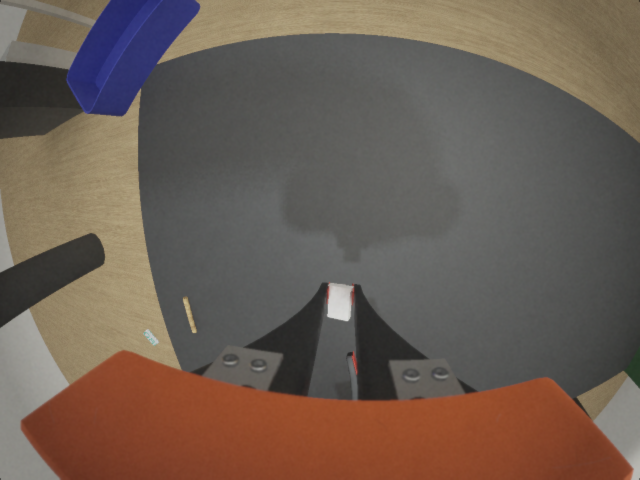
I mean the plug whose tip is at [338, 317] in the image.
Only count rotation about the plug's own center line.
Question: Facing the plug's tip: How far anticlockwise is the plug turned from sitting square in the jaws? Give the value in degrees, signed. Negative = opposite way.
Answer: 19.1
